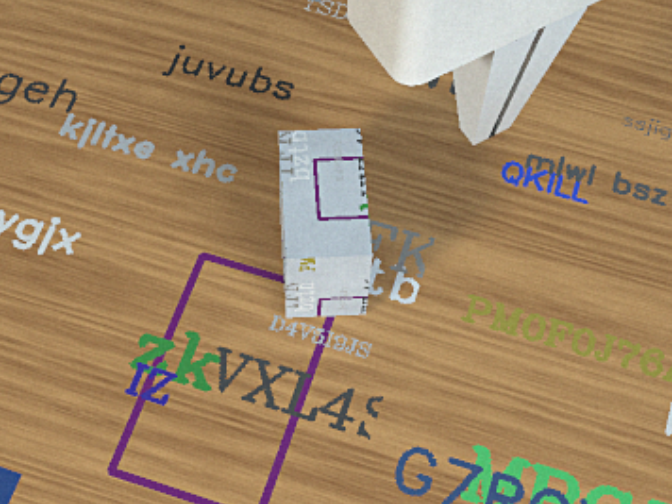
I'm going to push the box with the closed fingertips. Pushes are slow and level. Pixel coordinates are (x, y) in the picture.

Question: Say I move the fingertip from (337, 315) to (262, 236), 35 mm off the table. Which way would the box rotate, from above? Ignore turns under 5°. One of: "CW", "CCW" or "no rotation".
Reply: CW
